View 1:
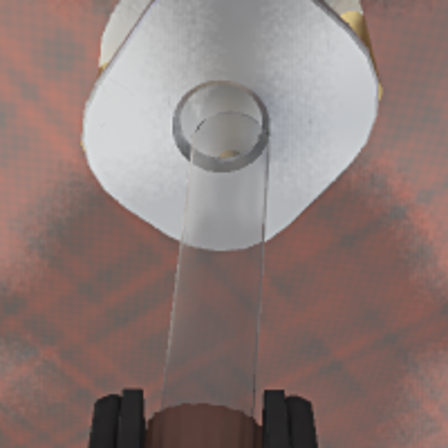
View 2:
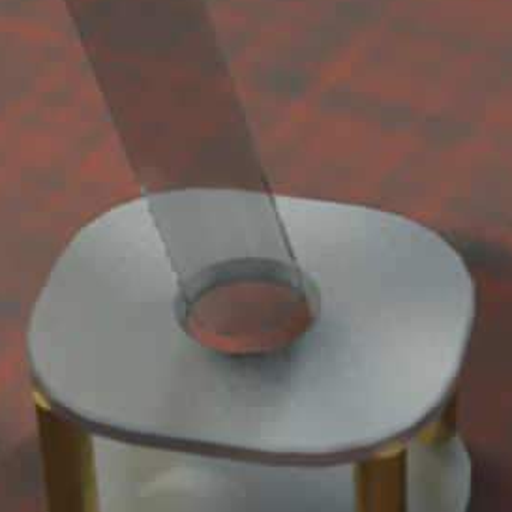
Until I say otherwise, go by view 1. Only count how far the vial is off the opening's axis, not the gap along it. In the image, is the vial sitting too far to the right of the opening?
Yes
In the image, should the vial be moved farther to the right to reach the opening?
No
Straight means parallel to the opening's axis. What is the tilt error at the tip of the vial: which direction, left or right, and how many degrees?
Right, 3°
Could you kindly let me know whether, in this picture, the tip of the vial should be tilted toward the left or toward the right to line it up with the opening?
The tip should be tilted toward the left.
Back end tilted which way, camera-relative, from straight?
Away from the camera.
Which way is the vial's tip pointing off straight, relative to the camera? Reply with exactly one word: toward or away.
toward
